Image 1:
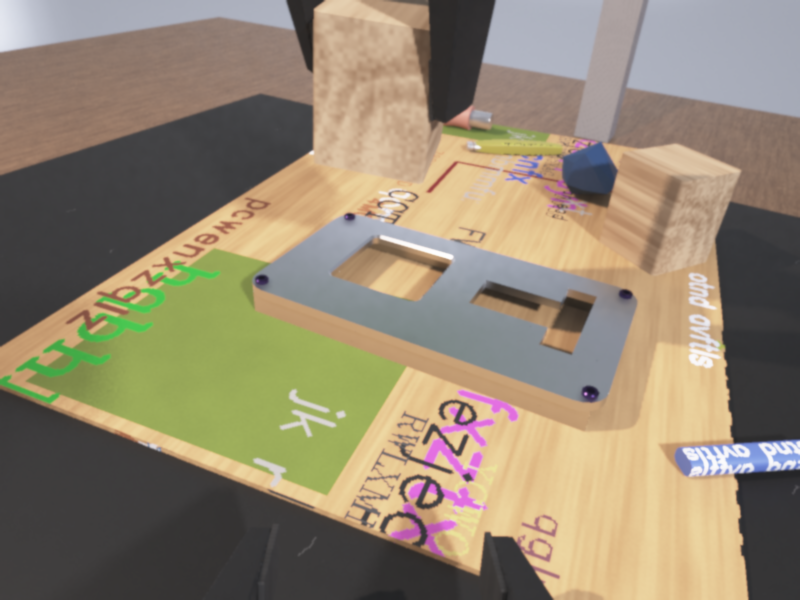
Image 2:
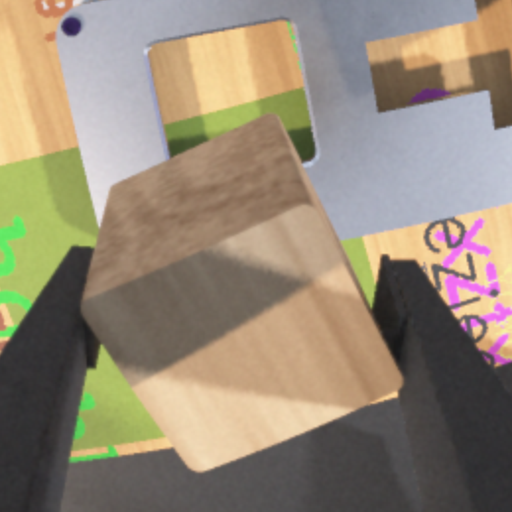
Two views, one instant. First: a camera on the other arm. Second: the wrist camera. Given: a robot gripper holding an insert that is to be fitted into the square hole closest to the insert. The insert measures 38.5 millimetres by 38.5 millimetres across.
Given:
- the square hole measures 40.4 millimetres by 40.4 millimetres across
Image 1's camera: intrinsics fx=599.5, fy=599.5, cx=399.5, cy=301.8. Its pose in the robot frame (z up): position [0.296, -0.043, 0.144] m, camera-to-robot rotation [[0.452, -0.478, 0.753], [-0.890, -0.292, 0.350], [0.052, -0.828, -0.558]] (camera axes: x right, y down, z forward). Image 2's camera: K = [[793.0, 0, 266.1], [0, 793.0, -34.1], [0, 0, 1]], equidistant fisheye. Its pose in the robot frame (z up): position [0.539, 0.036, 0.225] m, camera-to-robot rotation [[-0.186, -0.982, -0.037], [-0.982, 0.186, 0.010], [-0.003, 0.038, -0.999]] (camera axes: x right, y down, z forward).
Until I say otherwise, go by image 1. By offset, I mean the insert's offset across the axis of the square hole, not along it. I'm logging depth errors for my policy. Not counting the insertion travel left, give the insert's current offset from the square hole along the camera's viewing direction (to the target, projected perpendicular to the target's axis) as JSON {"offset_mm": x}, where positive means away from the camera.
{"offset_mm": -12.7}
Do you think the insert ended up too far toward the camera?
Yes
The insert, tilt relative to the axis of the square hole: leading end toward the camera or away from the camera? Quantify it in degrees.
away, 6 deg
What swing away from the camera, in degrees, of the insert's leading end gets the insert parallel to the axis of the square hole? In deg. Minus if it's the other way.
-6
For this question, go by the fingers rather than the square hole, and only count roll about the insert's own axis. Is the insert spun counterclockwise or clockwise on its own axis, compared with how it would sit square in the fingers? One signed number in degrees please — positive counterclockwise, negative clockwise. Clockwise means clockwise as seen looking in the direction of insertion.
29
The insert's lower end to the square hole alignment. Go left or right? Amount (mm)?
right, 7.1 mm
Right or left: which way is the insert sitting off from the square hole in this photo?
left
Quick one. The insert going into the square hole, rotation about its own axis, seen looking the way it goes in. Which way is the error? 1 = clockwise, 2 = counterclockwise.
2
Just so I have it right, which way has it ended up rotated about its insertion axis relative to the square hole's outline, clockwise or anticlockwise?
Anticlockwise
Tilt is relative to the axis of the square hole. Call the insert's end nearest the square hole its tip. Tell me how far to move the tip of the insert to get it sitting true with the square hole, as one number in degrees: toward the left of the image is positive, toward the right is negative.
-2°
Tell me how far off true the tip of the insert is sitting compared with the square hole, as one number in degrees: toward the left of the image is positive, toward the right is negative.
2°
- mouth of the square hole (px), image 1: (393, 265)
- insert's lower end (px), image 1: (380, 149)
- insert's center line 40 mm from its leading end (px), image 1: (389, 33)
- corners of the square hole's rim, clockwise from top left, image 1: (327, 273), (375, 234), (455, 257), (415, 301)
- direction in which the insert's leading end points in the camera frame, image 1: [-0.10, 0.76, 0.64]
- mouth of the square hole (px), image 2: (232, 104)
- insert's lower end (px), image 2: (230, 227)
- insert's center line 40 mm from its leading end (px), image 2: (244, 325)
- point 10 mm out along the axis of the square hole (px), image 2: (230, 112)
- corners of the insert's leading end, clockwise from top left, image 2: (105, 187), (275, 109), (350, 259), (190, 331)
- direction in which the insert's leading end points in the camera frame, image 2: [-0.10, -0.10, 0.99]
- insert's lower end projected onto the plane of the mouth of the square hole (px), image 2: (240, 155)
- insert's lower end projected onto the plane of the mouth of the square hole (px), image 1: (375, 280)
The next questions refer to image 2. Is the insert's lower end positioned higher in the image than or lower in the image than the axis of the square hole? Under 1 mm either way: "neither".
lower
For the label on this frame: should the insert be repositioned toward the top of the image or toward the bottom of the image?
Top
